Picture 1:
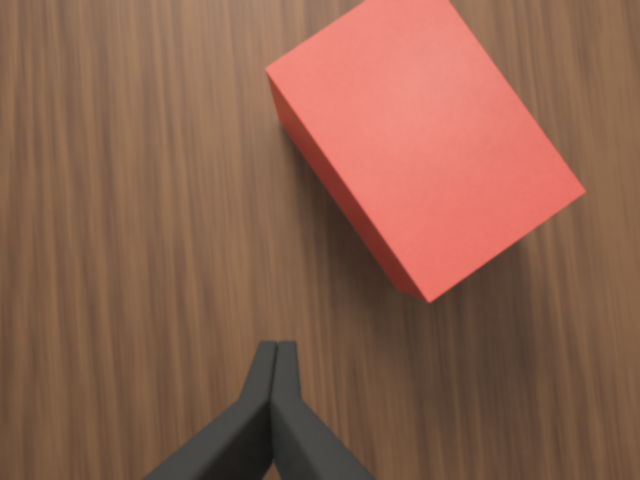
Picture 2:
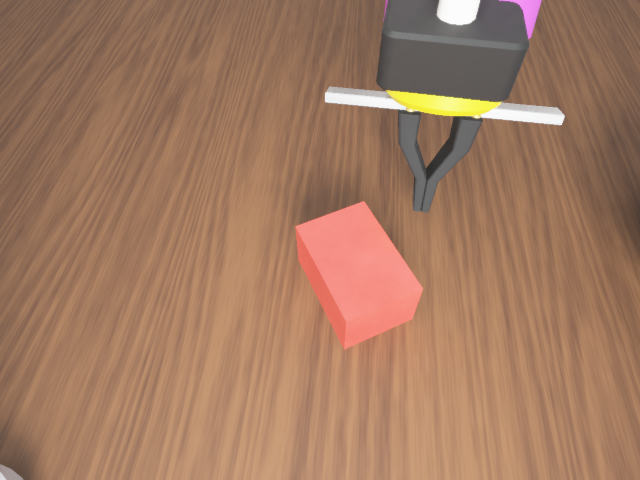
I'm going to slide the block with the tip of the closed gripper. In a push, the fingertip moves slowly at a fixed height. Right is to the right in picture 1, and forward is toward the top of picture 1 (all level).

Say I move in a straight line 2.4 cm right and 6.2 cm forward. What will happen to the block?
It slides, and turns clockwise by about 25° (seen from above).

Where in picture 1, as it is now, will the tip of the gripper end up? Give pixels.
(365, 145)
